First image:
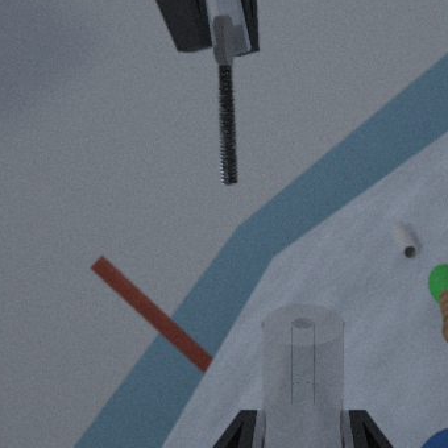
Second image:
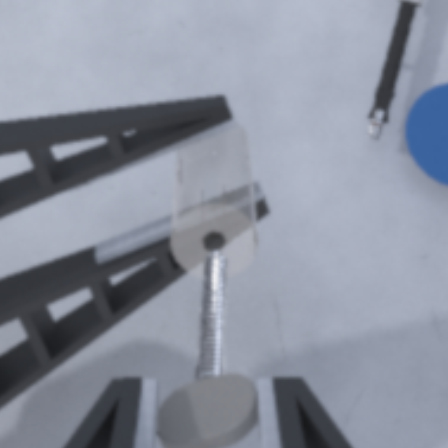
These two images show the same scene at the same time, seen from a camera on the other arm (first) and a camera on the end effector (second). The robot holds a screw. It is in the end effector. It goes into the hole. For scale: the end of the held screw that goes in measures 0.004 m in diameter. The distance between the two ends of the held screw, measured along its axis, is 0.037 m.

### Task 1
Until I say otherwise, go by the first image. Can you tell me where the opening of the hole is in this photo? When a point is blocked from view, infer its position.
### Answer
(303, 323)
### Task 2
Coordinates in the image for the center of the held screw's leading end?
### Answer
(229, 183)
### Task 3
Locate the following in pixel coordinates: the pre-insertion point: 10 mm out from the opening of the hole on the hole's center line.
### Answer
(303, 279)
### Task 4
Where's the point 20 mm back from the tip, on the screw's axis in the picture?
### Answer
(226, 94)
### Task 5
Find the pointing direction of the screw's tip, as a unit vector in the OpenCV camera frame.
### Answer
[0.02, 0.99, 0.16]
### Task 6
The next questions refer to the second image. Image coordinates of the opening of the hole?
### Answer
(214, 242)
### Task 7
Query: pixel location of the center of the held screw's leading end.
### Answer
(216, 261)
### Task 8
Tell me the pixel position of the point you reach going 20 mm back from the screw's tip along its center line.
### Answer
(210, 349)
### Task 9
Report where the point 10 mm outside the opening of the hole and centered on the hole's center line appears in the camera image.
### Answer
(214, 274)
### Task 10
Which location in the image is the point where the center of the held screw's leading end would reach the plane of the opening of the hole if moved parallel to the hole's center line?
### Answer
(214, 166)
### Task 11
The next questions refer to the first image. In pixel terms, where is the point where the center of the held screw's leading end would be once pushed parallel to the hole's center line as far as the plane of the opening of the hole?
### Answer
(231, 310)
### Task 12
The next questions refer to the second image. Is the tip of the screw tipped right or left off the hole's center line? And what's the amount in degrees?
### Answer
3° right
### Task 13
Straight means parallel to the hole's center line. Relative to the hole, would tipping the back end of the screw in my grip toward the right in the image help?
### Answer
Yes
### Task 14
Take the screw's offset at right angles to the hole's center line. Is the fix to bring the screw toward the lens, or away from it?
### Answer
Away from the lens, 17.4 mm.
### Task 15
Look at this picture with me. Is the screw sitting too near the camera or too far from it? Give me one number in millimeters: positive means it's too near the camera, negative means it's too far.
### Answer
+17.4 mm
